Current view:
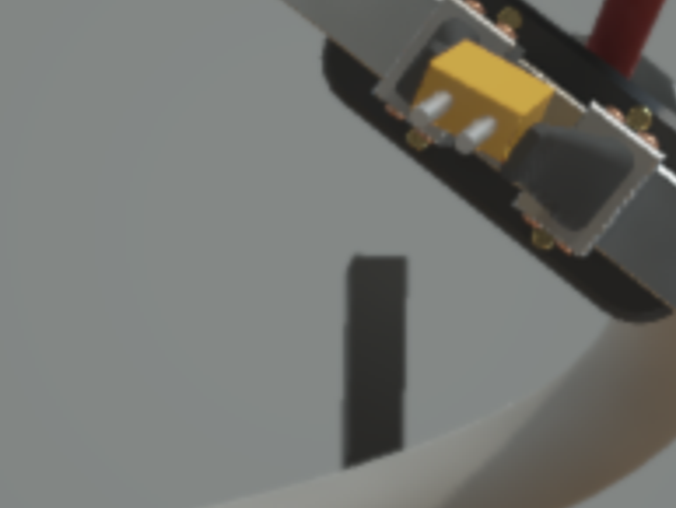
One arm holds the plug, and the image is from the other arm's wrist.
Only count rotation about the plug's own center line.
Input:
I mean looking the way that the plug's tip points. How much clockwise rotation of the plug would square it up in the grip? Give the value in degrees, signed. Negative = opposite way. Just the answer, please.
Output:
-8.9
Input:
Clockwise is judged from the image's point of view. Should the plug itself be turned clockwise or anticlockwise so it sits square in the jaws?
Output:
Clockwise
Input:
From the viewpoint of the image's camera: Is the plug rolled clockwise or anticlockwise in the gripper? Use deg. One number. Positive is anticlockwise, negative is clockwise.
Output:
8.9
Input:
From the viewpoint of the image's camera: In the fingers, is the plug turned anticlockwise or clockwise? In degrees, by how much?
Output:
8.9° anticlockwise
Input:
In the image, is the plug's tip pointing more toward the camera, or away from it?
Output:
Toward
